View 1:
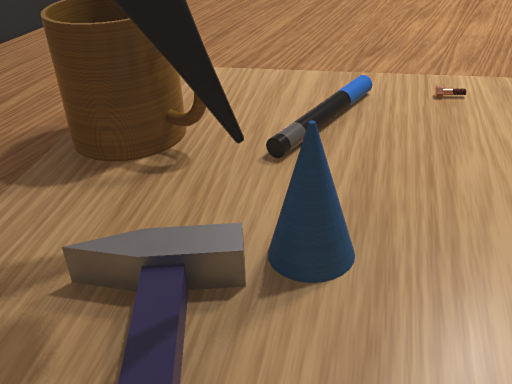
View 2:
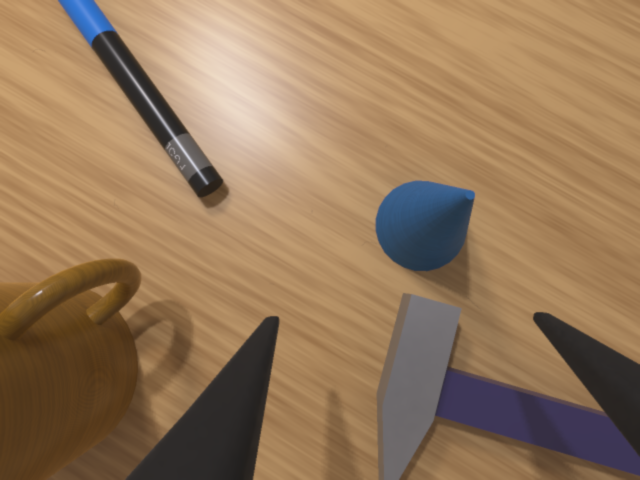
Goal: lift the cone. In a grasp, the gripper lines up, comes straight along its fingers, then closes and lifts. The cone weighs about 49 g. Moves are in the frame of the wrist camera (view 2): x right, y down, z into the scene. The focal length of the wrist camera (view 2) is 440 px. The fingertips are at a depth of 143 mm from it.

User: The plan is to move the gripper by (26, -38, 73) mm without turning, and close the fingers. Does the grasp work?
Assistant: Yes
